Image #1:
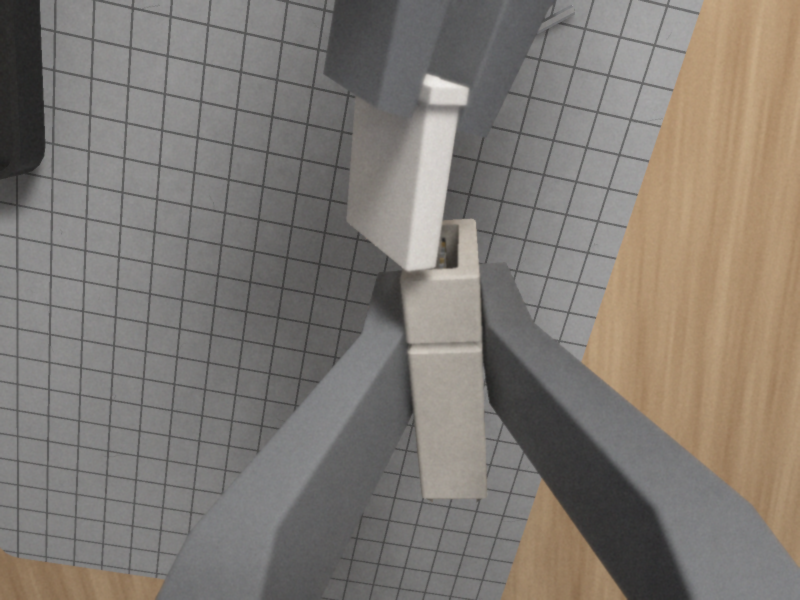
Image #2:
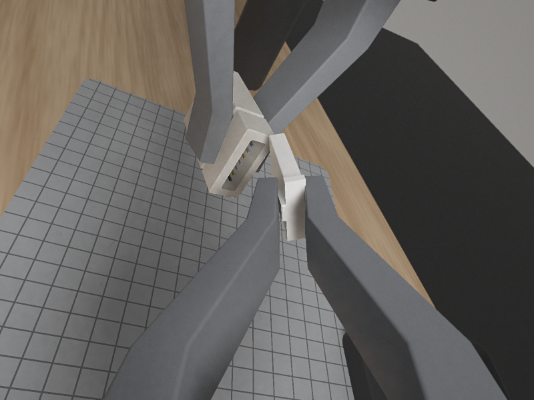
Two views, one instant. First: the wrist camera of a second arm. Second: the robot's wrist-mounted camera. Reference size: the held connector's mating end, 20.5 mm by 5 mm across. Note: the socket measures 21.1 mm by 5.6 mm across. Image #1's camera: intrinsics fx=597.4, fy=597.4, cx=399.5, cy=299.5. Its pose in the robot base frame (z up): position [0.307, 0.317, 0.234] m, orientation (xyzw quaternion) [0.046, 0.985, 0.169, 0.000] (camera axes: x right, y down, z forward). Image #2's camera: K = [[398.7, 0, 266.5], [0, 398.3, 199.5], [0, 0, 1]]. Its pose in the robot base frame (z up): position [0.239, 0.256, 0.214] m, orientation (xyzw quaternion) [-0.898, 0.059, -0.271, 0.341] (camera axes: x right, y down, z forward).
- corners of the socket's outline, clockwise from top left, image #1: (428, 225), (458, 223), (458, 268), (421, 270)
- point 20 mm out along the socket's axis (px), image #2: (262, 210)
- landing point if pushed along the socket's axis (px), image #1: (389, 265)
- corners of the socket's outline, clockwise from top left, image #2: (251, 139), (265, 144), (234, 191), (220, 188)
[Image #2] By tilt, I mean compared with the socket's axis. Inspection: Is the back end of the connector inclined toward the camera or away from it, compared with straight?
The back end is inclined 10° toward the camera.
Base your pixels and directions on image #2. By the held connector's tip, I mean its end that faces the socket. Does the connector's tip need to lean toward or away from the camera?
It needs to lean toward the camera.
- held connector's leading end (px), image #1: (387, 243)
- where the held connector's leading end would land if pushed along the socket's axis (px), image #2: (274, 154)
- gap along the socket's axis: 3.6 mm
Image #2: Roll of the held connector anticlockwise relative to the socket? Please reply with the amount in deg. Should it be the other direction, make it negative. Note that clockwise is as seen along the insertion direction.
35
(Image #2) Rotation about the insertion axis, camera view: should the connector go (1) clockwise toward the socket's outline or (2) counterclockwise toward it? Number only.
1
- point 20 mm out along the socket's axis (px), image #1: (434, 122)
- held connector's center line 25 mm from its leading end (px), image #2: (295, 211)
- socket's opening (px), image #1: (441, 245)
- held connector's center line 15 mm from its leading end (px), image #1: (398, 147)
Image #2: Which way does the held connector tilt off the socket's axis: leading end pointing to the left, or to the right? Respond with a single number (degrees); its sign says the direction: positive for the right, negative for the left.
7
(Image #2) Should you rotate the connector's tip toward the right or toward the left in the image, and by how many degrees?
Toward the left, 7°
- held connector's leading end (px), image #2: (278, 161)
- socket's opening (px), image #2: (242, 166)
